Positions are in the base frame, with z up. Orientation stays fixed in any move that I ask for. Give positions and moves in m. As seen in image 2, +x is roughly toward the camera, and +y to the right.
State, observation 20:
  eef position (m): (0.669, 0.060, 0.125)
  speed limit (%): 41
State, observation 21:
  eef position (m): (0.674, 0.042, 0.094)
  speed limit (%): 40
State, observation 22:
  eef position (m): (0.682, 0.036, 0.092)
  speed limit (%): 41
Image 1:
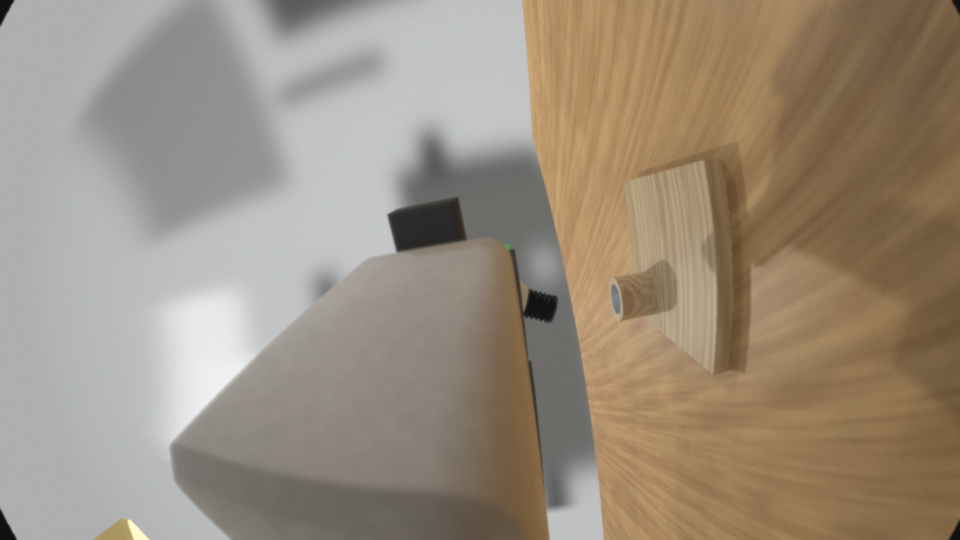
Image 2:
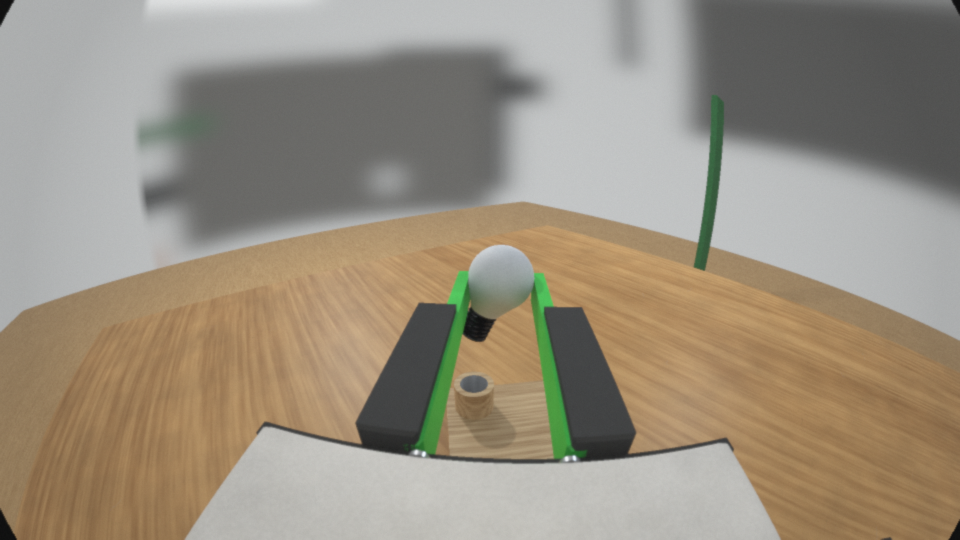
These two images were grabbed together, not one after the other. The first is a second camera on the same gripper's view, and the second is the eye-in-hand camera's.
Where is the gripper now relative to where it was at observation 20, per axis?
(0.013, -0.024, -0.033)
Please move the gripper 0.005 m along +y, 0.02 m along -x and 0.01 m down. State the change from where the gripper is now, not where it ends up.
(-0.020, 0.005, -0.010)
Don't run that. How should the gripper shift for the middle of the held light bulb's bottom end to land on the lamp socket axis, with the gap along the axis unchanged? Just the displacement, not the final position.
(0.002, 0.000, 0.000)
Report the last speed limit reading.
41%
